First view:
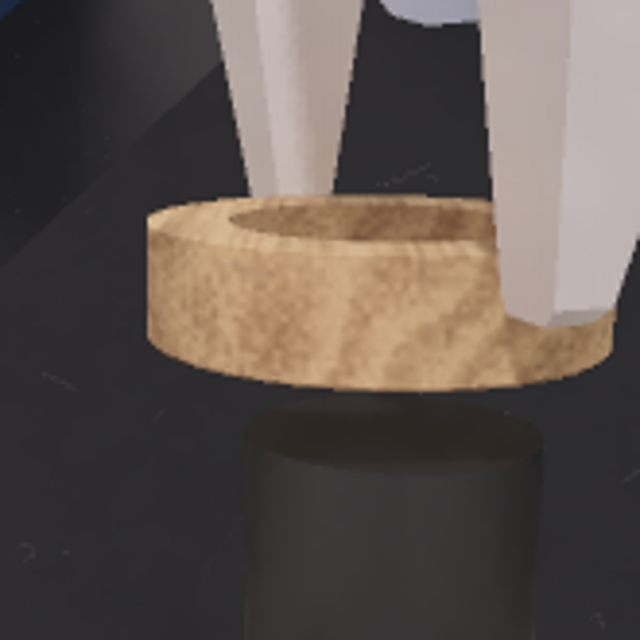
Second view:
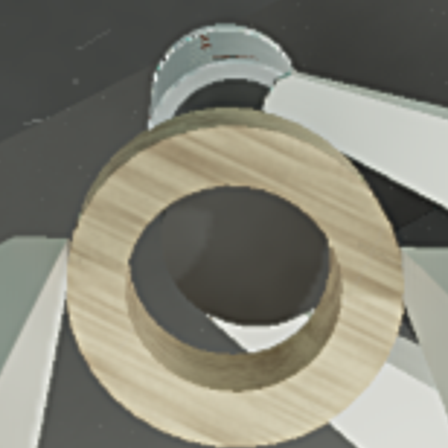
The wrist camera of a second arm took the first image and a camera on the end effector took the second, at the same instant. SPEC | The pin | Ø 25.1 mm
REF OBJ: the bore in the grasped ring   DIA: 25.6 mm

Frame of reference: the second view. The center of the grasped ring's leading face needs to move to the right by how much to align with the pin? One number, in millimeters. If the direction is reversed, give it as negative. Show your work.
Leading end at [228, 259], pin at [254, 238]
Gap along the axis ≈ 7.5 mm
Pushed straight on, it lands at [225, 238]
Its miss has a component of 28.6 px to the left
Scale that way ≈ 7.48 px/mm
Offset = 28.6 / 7.48 = 3.8 mm
=> 3.8
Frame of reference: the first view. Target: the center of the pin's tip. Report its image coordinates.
[393, 430]
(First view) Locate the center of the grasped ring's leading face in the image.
[374, 336]
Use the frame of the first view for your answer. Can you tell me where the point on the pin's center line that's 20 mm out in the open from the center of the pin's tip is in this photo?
[402, 197]
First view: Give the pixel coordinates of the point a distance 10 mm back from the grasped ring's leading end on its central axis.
[378, 221]
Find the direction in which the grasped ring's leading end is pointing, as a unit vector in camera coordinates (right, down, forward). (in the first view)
[0.00, 0.98, 0.22]
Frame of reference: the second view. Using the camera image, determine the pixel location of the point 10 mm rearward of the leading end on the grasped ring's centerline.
[232, 289]
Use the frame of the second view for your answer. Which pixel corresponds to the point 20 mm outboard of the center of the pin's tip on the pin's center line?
[267, 298]
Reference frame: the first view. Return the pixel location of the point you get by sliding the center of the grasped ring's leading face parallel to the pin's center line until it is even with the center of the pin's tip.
[371, 419]
